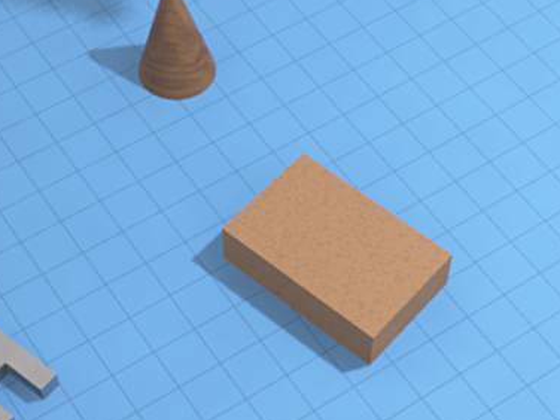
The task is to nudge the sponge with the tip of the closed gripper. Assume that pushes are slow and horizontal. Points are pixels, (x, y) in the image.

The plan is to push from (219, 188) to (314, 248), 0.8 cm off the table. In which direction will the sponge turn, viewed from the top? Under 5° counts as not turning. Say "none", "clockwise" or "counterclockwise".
none
